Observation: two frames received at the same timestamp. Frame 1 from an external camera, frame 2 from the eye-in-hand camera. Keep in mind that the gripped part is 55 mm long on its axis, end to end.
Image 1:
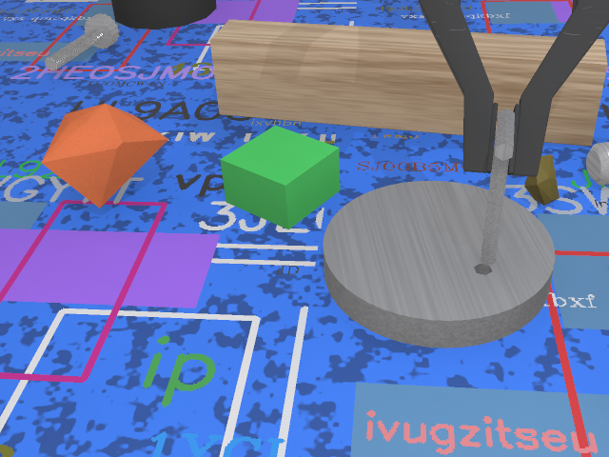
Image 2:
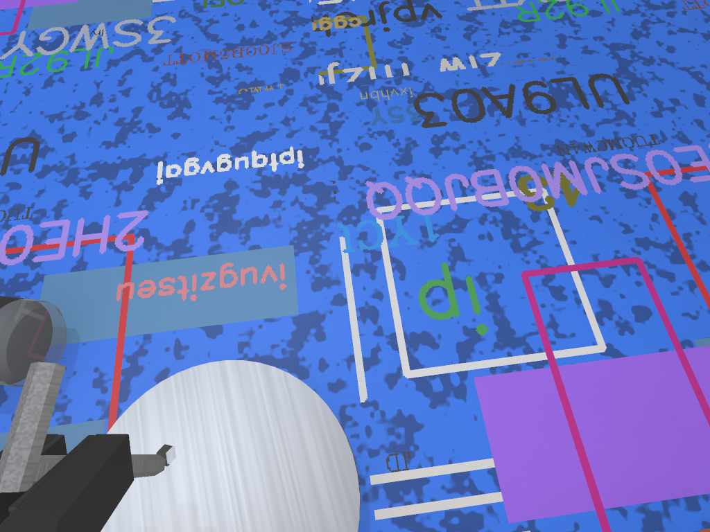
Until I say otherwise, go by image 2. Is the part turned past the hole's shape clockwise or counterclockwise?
clockwise
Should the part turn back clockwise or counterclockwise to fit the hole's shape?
counterclockwise
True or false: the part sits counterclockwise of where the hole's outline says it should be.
False.
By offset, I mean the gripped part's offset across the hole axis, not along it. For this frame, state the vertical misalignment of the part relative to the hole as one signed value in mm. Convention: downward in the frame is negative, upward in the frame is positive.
-2.4 mm
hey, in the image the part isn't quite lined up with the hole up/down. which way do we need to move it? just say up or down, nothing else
up
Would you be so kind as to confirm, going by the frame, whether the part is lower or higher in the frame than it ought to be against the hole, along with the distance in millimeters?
Lower, 2.4 mm
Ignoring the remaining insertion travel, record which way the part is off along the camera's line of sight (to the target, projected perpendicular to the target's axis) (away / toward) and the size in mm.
Away, 1.3 mm
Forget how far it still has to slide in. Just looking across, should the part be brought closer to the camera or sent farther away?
closer
